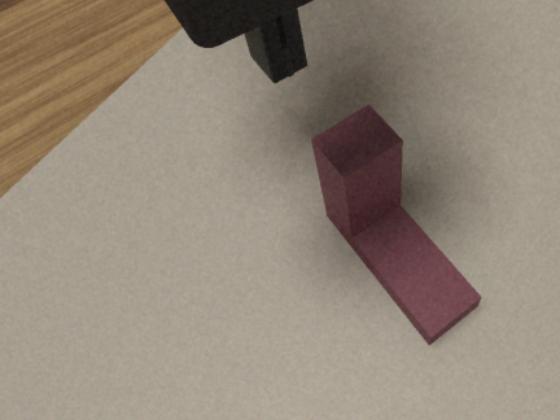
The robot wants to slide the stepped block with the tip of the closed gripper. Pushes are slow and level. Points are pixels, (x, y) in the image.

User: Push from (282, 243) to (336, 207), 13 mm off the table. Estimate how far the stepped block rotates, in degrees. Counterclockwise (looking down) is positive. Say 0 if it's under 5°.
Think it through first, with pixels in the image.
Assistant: In the image, it goes mostly right.
The center of mass is at (378, 212). Projected to the push's height, it's at (378, 223).
The push's line passes above the center of mass.
Pushing right, above the center of mass, turns it clockwise.
Answer: -13
